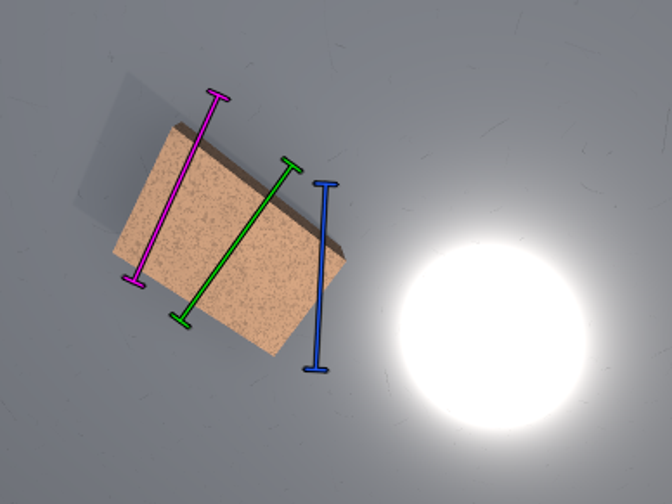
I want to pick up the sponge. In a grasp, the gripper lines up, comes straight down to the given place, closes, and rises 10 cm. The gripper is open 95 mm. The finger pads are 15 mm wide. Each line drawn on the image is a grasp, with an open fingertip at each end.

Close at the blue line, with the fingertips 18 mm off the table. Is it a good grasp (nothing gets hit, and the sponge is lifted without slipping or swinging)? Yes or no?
No
